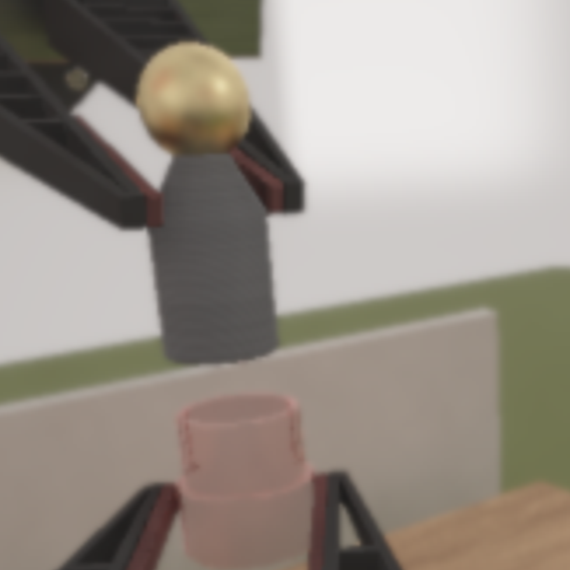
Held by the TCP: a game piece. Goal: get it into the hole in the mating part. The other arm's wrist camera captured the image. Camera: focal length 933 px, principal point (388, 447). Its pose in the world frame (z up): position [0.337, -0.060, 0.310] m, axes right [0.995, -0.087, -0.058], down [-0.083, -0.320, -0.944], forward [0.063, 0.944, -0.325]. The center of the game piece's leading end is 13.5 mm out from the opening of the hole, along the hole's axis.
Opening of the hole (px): (237, 408)
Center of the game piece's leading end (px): (222, 352)
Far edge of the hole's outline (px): (236, 395)
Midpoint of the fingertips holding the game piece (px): (218, 206)
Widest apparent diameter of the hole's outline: 107 px
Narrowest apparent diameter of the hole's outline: 26 px
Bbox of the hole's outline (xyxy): [184, 394, 290, 423]
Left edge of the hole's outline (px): (184, 414)
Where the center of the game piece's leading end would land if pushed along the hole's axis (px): (233, 445)

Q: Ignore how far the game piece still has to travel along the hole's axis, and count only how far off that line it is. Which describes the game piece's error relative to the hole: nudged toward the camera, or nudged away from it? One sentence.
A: It's nudged toward the camera.

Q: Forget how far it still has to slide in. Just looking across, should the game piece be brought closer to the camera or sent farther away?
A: farther away

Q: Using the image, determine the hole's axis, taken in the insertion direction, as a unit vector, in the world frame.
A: [0.00, -0.02, -1.00]

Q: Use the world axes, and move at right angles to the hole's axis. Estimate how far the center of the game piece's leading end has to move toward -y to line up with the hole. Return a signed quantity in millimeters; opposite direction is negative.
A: -20.8

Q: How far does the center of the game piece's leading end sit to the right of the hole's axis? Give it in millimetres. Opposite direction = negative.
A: -1.3

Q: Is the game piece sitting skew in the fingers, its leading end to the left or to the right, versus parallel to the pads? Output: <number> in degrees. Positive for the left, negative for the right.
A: 0
